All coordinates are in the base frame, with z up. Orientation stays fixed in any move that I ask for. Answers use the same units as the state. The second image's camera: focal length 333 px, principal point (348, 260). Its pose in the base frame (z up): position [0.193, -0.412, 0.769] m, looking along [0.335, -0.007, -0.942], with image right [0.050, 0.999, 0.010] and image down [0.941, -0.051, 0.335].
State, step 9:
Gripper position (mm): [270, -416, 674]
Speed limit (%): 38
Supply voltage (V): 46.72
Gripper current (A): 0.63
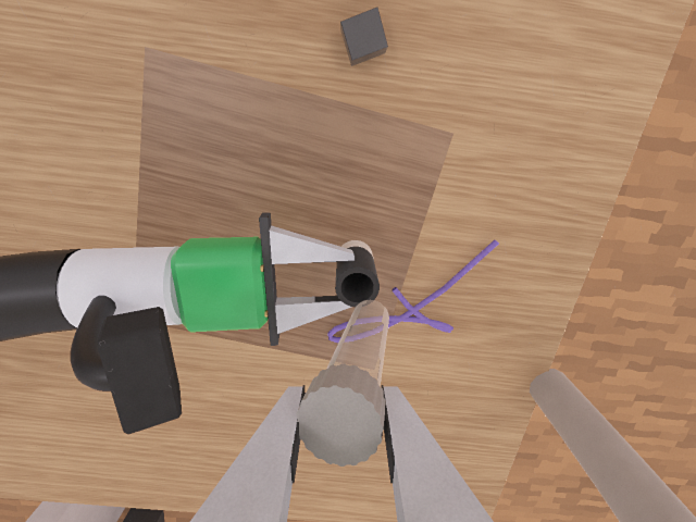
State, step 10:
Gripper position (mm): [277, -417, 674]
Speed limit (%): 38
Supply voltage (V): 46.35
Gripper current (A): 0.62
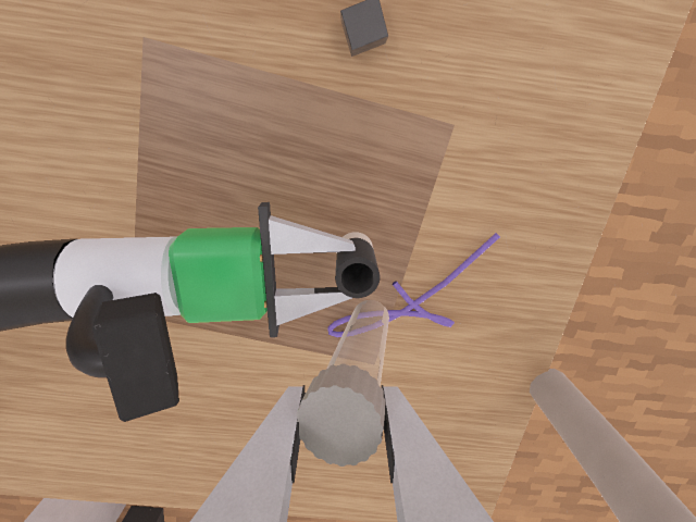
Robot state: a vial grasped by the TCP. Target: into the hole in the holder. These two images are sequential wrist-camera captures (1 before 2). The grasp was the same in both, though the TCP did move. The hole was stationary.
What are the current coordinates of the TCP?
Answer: [277, -417, 674]

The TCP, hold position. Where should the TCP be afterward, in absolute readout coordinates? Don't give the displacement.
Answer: [277, -417, 674]
